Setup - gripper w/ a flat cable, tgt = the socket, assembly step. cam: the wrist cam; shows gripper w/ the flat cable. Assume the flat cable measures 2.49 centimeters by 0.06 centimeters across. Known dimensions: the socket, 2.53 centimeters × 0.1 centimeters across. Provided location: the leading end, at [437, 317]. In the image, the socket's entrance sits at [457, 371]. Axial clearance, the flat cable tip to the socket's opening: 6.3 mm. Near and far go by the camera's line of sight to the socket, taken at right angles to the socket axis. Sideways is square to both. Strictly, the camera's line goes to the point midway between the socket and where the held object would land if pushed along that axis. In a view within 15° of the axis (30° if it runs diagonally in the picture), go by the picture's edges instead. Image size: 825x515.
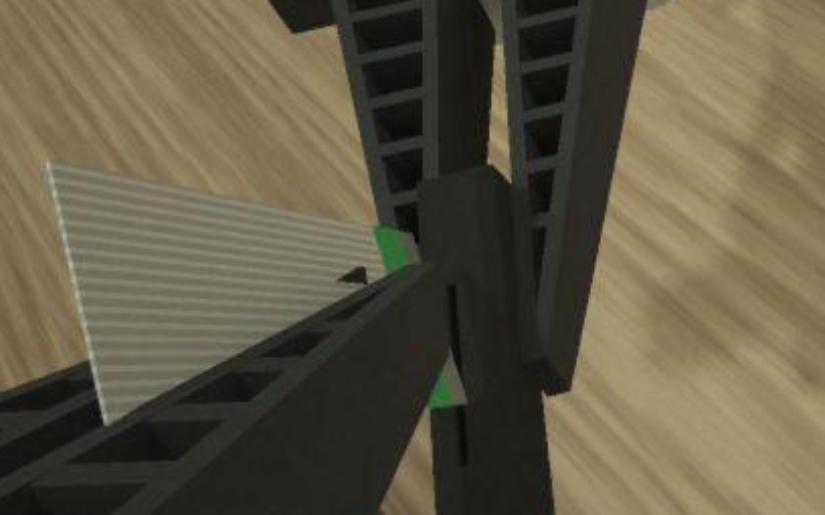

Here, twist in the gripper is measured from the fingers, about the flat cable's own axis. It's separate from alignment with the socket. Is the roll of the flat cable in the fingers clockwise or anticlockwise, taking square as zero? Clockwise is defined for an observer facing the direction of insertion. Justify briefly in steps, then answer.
Across its leading end, its midline runs from [410, 237] to [464, 400]
Square in the fingers, that would run from [444, 228] to [429, 409]
So it's rolled about 23° anticlockwise
Answer: Anticlockwise
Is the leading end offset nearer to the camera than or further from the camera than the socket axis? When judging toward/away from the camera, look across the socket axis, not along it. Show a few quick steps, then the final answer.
Leading end at [437, 317], socket at [457, 371]
Gap along the axis ≈ 6.3 mm
Pushed straight in, it lands at [454, 327]
Its miss has a component of 27.2 px further from the camera
Scale that way ≈ 6.6 px/mm
Offset = 27.2 / 6.6 = 4.1 mm
Answer: Further
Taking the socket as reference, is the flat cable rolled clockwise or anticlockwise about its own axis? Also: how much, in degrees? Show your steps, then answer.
Across its leading end, its midline runs from [410, 237] to [464, 400]
Matched to the socket, that would run from [425, 232] to [449, 406]
So it's rolled about 10° anticlockwise
Answer: Anticlockwise, 10 degrees
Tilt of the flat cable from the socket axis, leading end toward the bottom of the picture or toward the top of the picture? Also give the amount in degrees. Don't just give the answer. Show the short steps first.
Leading end at [437, 317]
50 mm back along its center line: [163, 300]
If it were straight, that would be at [228, 191]
The difference has a component of 128.9 px toward the bottom of the picture
At about 12.41 px/mm, that's 128.9 / 12.41 = 10.4 mm
Its tail end leans asin(10.4 / 50) = 12° that way, so its leading end points toward the top of the picture
Answer: Up, 12 degrees
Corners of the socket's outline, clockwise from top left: [447, 286], [454, 284], [467, 464], [459, 466]
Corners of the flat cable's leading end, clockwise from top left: [408, 238], [412, 236], [467, 399], [462, 401]
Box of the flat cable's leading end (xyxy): [408, 236, 467, 401]
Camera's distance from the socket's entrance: 16.1 cm
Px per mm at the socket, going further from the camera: 6.7
